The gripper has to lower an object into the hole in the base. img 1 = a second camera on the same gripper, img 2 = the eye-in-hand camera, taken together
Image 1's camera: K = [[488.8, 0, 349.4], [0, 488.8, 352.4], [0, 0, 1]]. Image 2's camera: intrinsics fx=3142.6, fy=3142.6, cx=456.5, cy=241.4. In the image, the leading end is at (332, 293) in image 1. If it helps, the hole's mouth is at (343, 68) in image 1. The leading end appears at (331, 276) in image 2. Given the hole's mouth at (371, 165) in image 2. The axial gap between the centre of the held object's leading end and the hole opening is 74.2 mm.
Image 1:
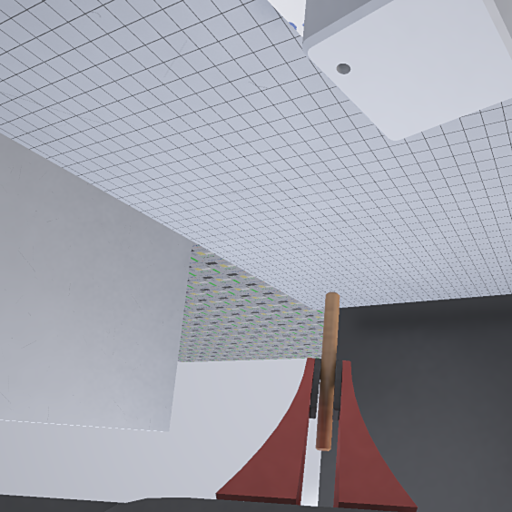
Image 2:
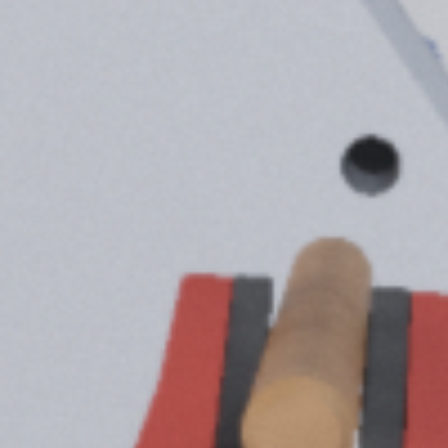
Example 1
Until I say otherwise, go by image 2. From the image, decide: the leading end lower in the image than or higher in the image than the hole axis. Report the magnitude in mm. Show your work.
Leading end at (331, 276), hole at (371, 165)
Gap along the axis ≈ 74.2 mm
Pushed straight in, it lands at (357, 151)
Its miss has a component of 13.8 px up in the image
Scale that way ≈ 13.42 px/mm
Offset = 13.8 / 13.42 = 1.0 mm
So: Higher, 1.0 mm
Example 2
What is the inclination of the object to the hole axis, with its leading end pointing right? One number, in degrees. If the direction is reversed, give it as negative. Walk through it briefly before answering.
Leading end at (331, 276)
30 mm back along its center line: (312, 370)
If it were straight, that would be at (313, 366)
The difference has a component of 1.2 px left
At about 24.23 px/mm, that's 1.2 / 24.23 = 0.0 mm
Its tail end leans asin(0.0 / 30) = 0° that way
So: 0
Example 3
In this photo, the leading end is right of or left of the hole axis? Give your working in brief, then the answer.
Leading end at (331, 276), hole at (371, 165)
Gap along the axis ≈ 74.2 mm
Pushed straight in, it lands at (357, 151)
Its miss has a component of 14.1 px left
Scale that way ≈ 13.47 px/mm
Offset = 14.1 / 13.47 = 1.0 mm
So: Left
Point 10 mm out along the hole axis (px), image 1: (341, 96)
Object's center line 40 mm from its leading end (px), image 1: (324, 432)
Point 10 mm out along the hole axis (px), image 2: (369, 178)
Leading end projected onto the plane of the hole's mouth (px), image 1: (346, 71)
